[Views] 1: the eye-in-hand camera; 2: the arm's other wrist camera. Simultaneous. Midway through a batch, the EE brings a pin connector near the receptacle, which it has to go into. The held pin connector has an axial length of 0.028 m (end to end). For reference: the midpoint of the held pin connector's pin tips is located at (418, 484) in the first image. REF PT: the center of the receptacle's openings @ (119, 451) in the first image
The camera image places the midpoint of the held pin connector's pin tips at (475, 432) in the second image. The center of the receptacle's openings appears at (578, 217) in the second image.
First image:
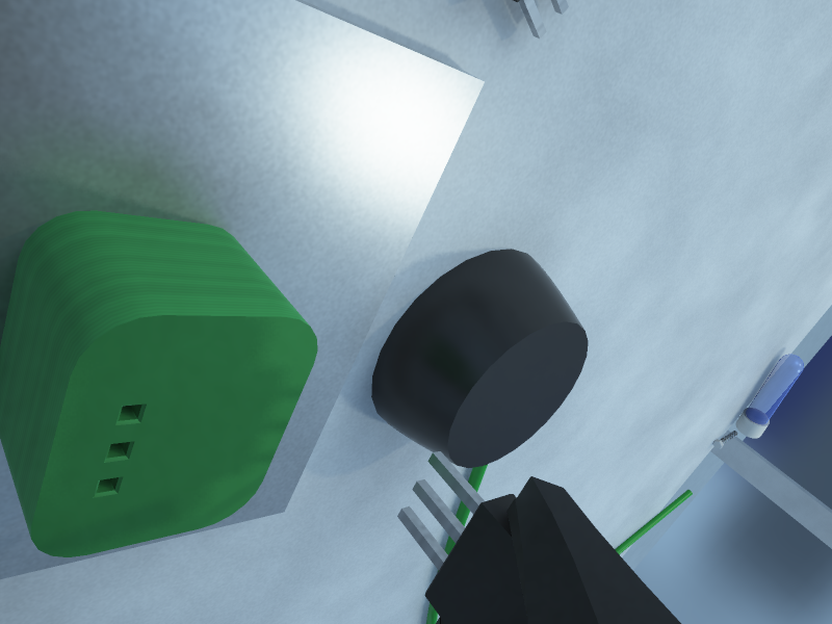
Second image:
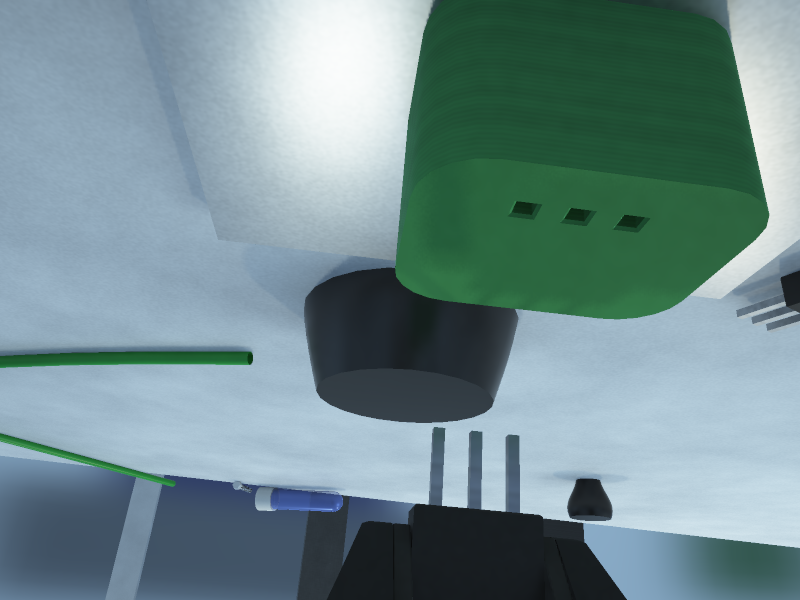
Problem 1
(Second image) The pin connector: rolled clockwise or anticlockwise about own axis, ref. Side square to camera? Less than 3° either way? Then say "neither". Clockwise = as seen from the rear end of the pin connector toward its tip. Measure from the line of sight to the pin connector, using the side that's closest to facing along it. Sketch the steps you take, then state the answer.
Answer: Across its tip, its midline runs from (433, 428) to (517, 436)
Square to the camera, that would run from (432, 430) to (519, 434)
So it's rolled about 12° clockwise
=> clockwise
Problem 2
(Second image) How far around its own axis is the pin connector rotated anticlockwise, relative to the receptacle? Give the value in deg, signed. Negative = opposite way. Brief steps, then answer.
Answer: Across its tip, its midline runs from (433, 428) to (517, 436)
Matched to the receptacle, that would run from (433, 428) to (517, 436)
So it's rolled about 0°
=> 0
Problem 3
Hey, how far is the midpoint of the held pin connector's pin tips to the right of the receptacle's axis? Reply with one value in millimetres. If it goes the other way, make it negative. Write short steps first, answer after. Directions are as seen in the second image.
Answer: Tip at (475, 432), receptacle at (578, 217)
Gap along the axis ≈ 11.7 mm
Pushed straight in, it lands at (477, 352)
Its miss has a component of 97.0 px to the left
Scale that way ≈ 8.59 px/mm
Offset = 97.0 / 8.59 = 11.3 mm
=> -11.3
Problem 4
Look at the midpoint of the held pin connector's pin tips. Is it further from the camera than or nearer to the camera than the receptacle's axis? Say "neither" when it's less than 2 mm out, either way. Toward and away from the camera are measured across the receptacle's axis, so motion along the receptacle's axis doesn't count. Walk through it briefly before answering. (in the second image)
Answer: The second image: tip at (475, 432), receptacle at (578, 217)
The first image: tip at (418, 484), receptacle at (119, 451)
Let g be the gap along the axis, d the offset away from the second image's camera, and s the offset to the right in the second image
s ≈ -11.3 mm
In the second image it looks 27.7 mm out along the axis: 0.84 g + 0.55 d + 0.06 s = 27.7
In the first image it looks 30.9 mm across the axis (right is positive): 0.98 d + 0.21 s = 30.9
Solving: g = 11.6 mm, d = 34.0 mm
=> further
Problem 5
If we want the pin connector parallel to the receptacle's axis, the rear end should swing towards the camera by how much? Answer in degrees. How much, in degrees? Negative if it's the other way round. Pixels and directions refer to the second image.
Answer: 0
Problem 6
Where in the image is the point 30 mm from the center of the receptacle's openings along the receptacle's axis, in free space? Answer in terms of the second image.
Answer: (599, 567)
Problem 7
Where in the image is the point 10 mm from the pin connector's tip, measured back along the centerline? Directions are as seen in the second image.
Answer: (474, 509)
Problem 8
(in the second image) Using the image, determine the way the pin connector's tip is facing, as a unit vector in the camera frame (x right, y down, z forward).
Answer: [0.07, -0.90, 0.44]
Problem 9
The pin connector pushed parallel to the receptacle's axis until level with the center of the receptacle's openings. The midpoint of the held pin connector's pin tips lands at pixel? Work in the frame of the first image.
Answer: (371, 426)
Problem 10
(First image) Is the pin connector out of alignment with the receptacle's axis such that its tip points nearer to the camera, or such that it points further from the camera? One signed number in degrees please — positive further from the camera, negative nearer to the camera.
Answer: 0
